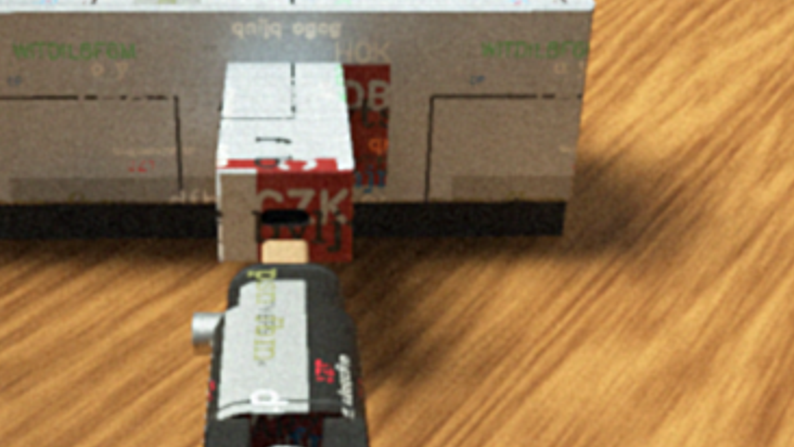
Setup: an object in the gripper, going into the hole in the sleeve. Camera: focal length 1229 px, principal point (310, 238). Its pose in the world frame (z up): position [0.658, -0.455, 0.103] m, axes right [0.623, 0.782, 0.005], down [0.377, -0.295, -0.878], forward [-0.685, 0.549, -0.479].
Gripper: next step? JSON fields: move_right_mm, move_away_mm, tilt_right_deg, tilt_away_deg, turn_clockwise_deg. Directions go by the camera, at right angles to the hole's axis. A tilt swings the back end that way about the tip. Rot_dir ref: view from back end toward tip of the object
{"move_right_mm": 0.0, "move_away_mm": 0.0, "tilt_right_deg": 0, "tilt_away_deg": 0, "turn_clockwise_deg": 0}
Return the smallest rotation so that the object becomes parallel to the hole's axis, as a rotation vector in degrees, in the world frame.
[0, 0, 0]
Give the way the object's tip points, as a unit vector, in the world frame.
[-0.79, 0.61, 0.00]
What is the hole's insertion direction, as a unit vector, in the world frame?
[-0.79, 0.61, 0.00]
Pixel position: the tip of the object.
(285, 246)
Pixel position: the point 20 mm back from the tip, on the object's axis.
(285, 324)
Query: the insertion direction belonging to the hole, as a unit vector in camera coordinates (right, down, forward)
[-0.02, -0.48, 0.88]
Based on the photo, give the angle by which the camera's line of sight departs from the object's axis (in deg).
29.0
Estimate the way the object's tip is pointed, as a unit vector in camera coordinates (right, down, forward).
[-0.02, -0.48, 0.88]
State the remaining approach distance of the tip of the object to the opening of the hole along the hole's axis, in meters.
0.009 m
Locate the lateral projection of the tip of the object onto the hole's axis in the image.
(285, 246)
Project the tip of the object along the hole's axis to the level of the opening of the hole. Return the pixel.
(285, 217)
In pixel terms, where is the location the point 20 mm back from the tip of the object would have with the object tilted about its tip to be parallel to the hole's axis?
(285, 324)
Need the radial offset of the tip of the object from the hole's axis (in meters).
0.000
